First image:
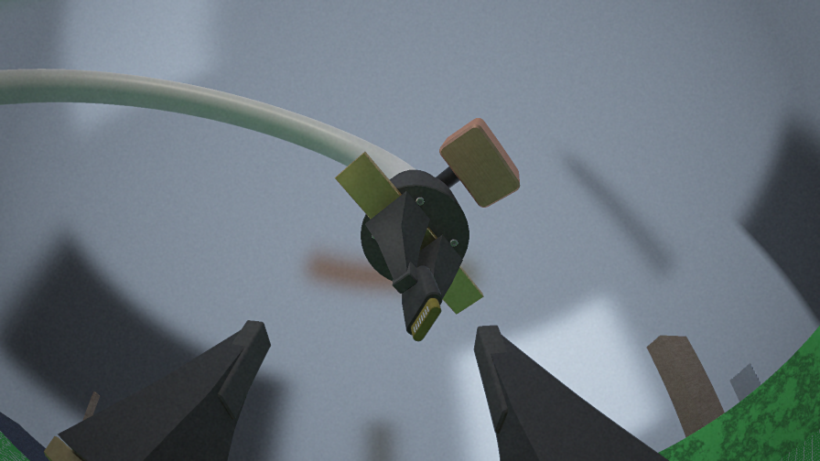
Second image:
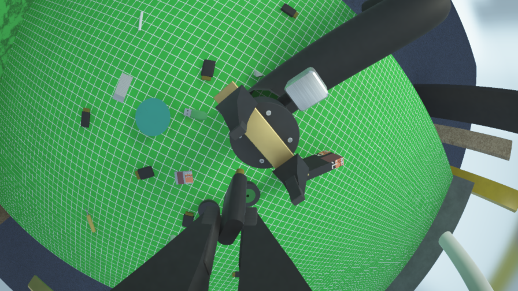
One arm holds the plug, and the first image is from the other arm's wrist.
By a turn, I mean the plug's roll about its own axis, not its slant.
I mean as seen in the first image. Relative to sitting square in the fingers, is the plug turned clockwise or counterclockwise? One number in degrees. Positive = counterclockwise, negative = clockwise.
22
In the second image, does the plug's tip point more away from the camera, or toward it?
away
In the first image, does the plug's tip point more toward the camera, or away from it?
toward
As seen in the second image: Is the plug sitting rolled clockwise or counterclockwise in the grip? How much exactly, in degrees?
clockwise, 22 deg
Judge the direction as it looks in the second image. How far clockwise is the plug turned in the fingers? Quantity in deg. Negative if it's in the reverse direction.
22
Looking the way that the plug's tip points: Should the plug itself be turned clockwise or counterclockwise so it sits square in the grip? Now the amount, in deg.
counterclockwise, 22 deg
